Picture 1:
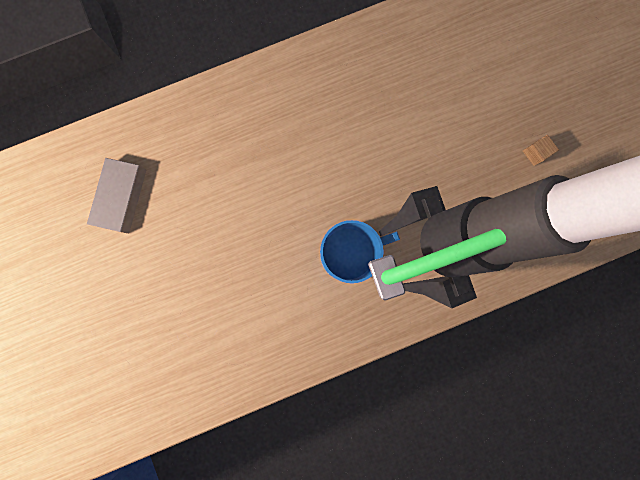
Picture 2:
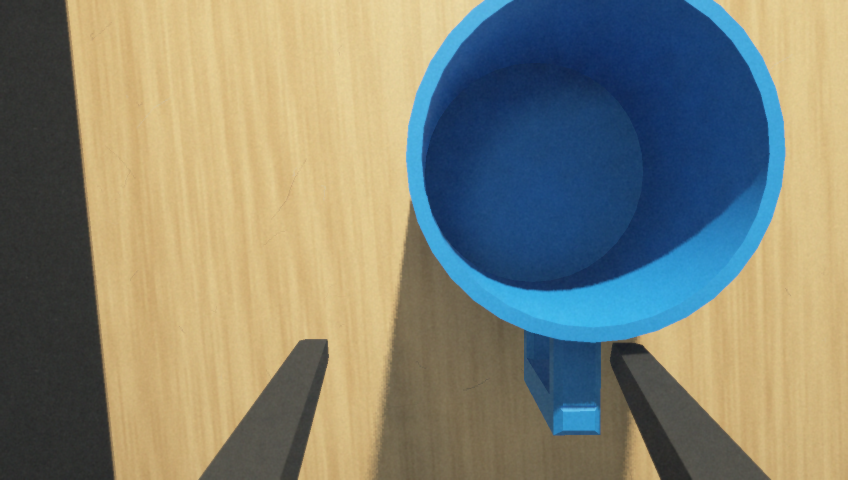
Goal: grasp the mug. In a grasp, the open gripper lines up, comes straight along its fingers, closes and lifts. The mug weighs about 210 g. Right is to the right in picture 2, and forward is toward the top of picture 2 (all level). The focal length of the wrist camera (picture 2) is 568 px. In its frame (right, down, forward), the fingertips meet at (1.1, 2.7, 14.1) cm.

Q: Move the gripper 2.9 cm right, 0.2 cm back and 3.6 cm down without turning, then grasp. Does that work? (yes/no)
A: yes

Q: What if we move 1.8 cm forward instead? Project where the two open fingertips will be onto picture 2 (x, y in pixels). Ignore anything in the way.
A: (327, 277) and (612, 280)
